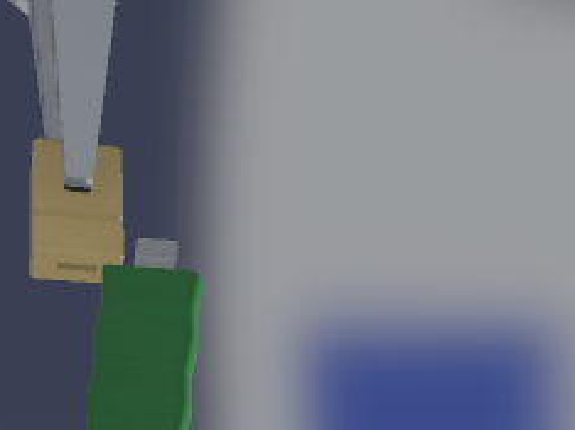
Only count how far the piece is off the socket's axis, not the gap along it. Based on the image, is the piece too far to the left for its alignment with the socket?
No
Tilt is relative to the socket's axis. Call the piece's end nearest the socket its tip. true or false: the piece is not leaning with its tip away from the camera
true
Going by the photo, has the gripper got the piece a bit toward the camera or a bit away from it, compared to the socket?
A bit toward the camera, 31 mm.
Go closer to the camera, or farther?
Farther.
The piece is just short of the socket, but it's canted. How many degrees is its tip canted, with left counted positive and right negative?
-7°
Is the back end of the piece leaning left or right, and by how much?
Left, 7°
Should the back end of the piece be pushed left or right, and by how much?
Right, 7°
